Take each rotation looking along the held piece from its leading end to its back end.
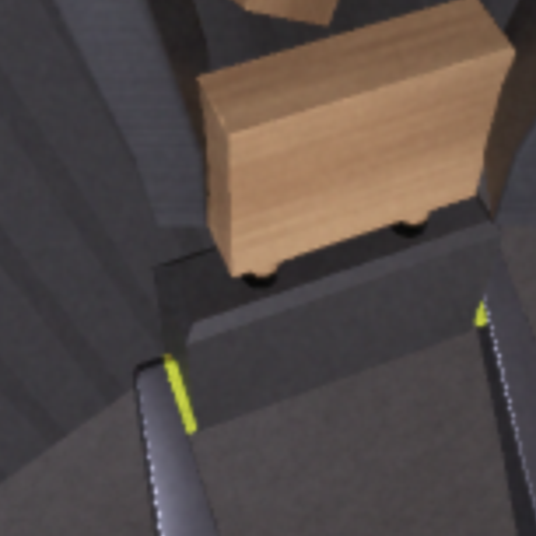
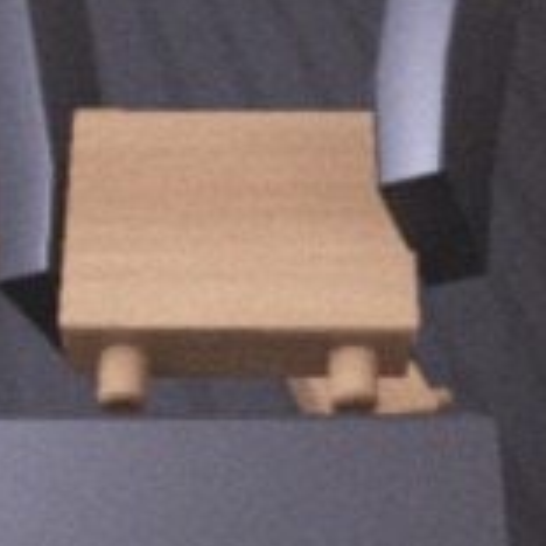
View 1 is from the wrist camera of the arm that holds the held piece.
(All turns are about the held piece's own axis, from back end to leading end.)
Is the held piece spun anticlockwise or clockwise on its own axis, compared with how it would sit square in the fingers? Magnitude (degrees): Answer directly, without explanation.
22° clockwise
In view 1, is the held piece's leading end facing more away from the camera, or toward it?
away
